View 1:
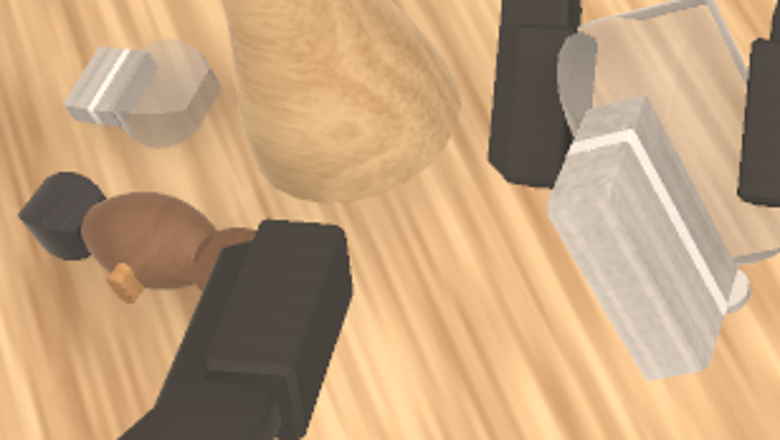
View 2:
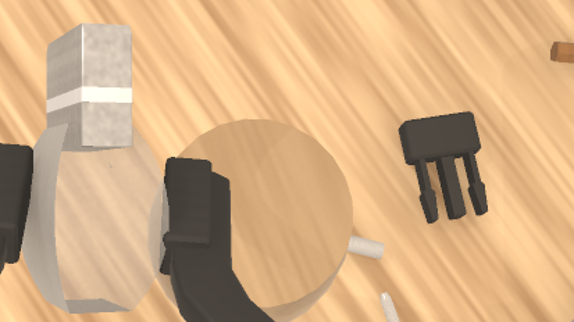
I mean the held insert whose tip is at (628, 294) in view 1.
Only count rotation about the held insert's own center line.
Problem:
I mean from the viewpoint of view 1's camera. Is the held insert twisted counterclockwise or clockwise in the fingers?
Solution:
Counterclockwise
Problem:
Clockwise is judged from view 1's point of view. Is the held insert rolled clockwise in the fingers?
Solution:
No
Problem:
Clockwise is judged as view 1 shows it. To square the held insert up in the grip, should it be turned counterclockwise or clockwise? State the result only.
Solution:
Clockwise
